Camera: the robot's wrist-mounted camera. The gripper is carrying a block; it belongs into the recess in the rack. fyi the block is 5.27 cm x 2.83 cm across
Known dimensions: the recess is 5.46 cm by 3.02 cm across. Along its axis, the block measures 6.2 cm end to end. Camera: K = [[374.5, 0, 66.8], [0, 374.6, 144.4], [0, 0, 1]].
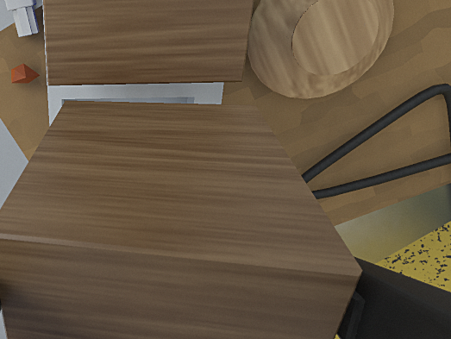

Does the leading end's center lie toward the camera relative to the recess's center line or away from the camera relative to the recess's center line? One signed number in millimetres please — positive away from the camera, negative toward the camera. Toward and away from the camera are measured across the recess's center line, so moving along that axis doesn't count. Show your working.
Leading end at (153, 145), recess at (126, 132)
Gap along the axis ≈ 45.6 mm
Pushed straight in, it lands at (137, 104)
Its miss has a component of 23.8 px toward the camera
Scale that way ≈ 2.24 px/mm
Offset = 23.8 / 2.24 = 10.6 mm
So: -10.6

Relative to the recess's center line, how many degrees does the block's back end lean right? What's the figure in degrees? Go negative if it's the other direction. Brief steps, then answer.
Leading end at (153, 145)
50 mm back along its center line: (151, 266)
If it were straight, that would be at (192, 251)
The difference has a component of 44.0 px left
At about 5.53 px/mm, that's 44.0 / 5.53 = 8.0 mm
Its back end leans asin(8.0 / 50) = 9° that way, so its leading end points right
So: -9

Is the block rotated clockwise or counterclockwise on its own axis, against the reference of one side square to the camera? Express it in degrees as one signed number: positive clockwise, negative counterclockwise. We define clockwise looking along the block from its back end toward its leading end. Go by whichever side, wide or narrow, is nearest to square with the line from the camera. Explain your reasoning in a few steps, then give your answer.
Across its leading end, its midline runs from (69, 141) to (244, 150)
Square to the camera, that would run from (70, 144) to (244, 147)
So it's rolled about 2° clockwise
So: 2

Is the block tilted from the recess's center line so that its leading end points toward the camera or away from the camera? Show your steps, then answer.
If it were straight, the block would be seen about 24° from end-on
It's seen about 27° from end-on
Its back end leans 27 - 24 = 3° away from the camera, so its leading end points toward the camera
So: toward

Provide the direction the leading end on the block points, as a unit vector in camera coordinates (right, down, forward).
[0.20, -0.45, 0.87]

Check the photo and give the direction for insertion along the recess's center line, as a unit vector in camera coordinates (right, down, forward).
[0.07, -0.38, 0.92]
